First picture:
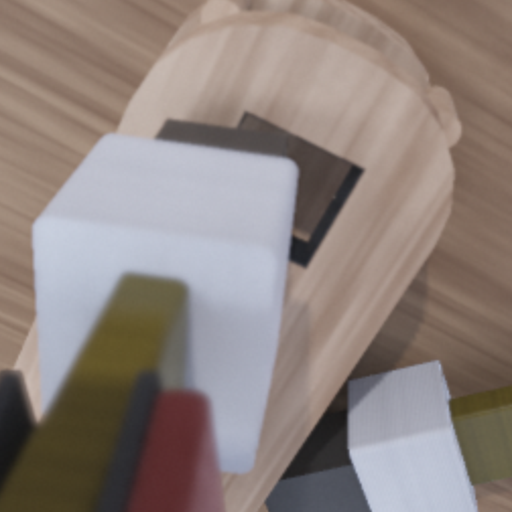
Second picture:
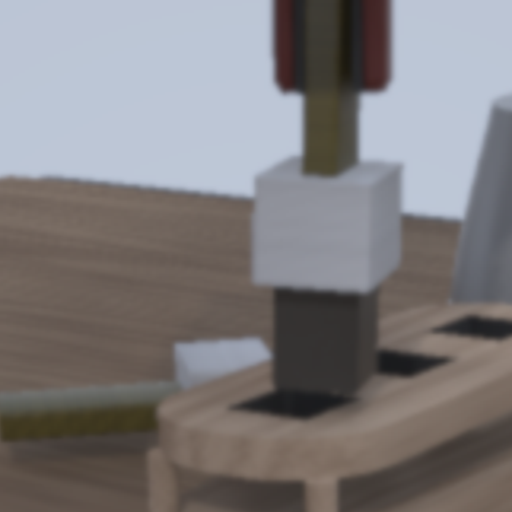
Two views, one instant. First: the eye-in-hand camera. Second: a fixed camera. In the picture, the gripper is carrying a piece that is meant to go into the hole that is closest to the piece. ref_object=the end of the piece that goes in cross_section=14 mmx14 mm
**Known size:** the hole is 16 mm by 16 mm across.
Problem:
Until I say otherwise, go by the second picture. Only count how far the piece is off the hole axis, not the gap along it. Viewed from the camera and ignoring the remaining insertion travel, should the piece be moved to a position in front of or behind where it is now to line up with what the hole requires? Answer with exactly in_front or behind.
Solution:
behind
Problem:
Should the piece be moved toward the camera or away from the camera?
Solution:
away from the camera
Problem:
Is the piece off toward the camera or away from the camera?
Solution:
toward the camera
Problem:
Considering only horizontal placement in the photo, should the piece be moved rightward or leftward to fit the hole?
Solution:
It should be moved leftward.
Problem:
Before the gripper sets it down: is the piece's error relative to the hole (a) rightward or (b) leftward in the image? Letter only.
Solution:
a
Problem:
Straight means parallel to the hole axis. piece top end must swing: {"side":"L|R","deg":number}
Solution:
{"side":"L","deg":3}
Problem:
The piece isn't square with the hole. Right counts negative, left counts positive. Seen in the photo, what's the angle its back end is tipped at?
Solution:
-3°
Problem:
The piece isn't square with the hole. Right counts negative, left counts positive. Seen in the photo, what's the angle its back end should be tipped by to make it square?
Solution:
3°
